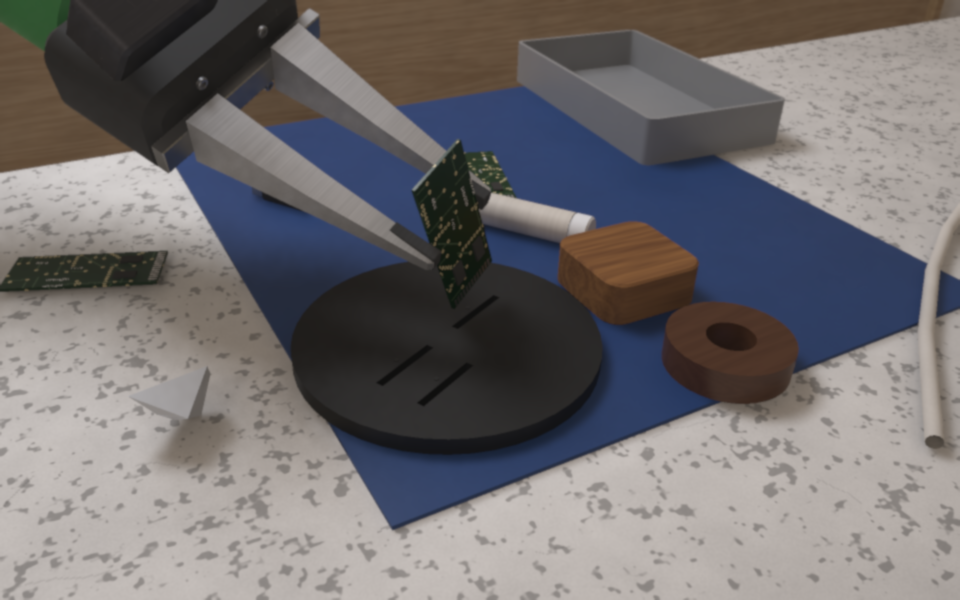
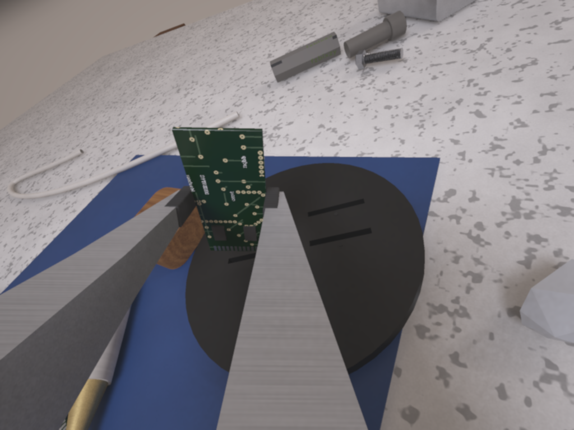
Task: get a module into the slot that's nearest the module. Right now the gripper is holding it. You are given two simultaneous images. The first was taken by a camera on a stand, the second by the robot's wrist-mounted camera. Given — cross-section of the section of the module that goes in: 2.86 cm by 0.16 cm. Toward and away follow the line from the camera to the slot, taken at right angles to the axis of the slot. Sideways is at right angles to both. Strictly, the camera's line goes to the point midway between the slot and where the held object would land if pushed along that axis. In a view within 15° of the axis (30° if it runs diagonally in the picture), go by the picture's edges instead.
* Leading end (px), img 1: [472, 284]
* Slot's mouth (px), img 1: [476, 311]
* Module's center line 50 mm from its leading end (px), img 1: [446, 198]
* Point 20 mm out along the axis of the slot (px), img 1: [477, 270]
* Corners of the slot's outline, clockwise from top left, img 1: [451, 326], [493, 294], [499, 297], [457, 329]
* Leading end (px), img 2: [240, 249]
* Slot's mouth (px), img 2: [253, 255]
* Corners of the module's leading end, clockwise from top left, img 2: [211, 248], [269, 248], [269, 251], [210, 250]
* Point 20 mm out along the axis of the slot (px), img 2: [234, 234]
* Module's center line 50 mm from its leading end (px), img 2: [225, 170]
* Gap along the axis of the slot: 11.5 mm
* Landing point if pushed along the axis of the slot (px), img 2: [250, 261]
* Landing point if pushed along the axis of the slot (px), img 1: [471, 307]

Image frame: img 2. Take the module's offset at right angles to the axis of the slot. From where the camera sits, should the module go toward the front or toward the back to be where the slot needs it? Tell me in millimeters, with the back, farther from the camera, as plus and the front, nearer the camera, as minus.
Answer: +1.7 mm

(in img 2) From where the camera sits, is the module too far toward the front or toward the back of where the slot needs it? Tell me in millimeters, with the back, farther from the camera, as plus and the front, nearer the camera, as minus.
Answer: -1.7 mm

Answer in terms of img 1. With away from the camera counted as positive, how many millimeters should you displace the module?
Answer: -2.9 mm

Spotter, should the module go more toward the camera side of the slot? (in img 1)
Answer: Yes

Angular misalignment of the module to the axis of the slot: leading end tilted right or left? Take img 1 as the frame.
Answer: Right

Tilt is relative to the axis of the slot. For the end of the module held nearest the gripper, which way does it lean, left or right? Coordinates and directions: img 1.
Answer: left

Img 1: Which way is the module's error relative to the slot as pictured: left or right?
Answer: Left
